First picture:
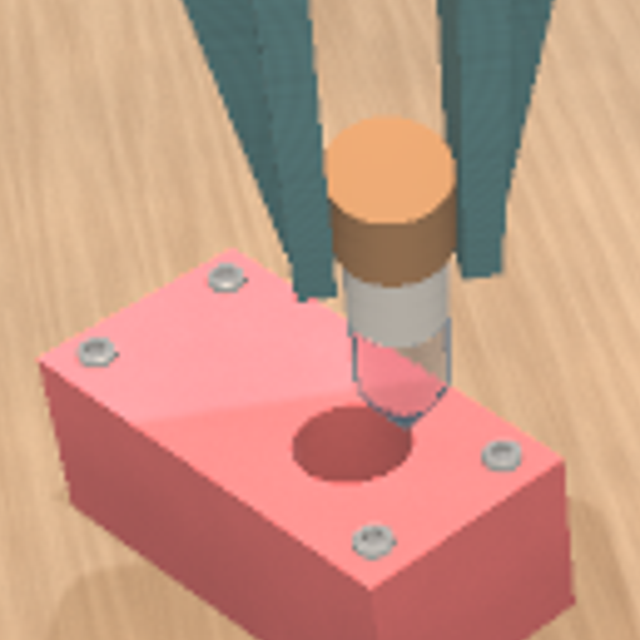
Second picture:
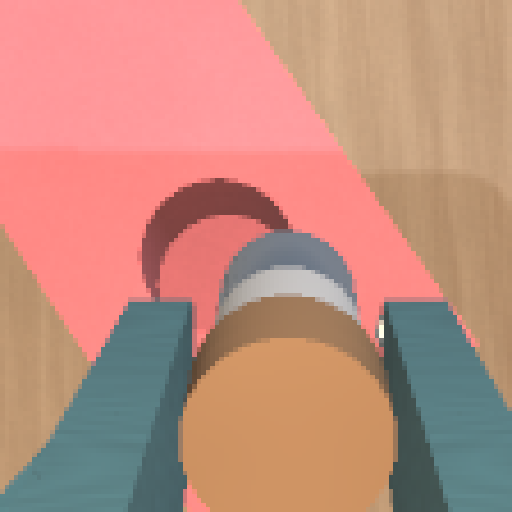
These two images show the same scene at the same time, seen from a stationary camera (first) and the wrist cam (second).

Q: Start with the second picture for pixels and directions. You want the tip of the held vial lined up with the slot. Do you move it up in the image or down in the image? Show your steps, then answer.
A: Tip at (287, 270), slot at (218, 255)
Gap along the axis ≈ 4.6 mm
Pushed straight in, it lands at (288, 275)
Its miss has a component of 19.8 px down in the image
Scale that way ≈ 9.96 px/mm
Offset = 19.8 / 9.96 = 2.0 mm
=> up
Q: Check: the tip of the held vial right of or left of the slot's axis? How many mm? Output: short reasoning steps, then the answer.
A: Tip at (287, 270), slot at (218, 255)
Gap along the axis ≈ 4.6 mm
Pushed straight in, it lands at (288, 275)
Its miss has a component of 70.1 px right
Scale that way ≈ 10.11 px/mm
Offset = 70.1 / 10.11 = 6.9 mm
=> right, 6.9 mm
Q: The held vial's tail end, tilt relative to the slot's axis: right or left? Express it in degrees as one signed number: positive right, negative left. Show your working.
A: Tip at (287, 270)
50 mm back along its center line: (287, 421)
If it were straight, that would be at (282, 185)
The difference has a component of 4.7 px right
At about 14.39 px/mm, that's 4.7 / 14.39 = 0.3 mm
Its tail end leans asin(0.3 / 50) = 0° that way
=> 0
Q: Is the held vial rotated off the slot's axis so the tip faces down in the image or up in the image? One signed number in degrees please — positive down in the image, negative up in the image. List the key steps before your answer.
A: Tip at (287, 270)
50 mm back along its center line: (287, 421)
If it were straight, that would be at (282, 185)
The difference has a component of 232.3 px down in the image
At about 14.18 px/mm, that's 232.3 / 14.18 = 16.4 mm
Its tail end leans asin(16.4 / 50) = 19° that way, so its tip points up in the image
=> -19
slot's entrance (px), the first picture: (352, 443)
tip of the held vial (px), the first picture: (405, 418)
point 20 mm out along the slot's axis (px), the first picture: (335, 322)
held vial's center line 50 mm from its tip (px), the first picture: (390, 194)
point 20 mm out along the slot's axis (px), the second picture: (208, 227)
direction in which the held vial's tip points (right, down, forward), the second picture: [0.00, 0.00, 1.00]
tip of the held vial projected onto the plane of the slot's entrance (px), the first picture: (409, 445)
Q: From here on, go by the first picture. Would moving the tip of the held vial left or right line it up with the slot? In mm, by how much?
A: left, 7.0 mm
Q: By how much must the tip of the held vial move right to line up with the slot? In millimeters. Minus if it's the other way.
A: -7.0
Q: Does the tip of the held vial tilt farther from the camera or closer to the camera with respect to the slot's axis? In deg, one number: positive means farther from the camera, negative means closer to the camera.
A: 19
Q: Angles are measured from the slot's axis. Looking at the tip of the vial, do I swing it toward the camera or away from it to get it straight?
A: Toward
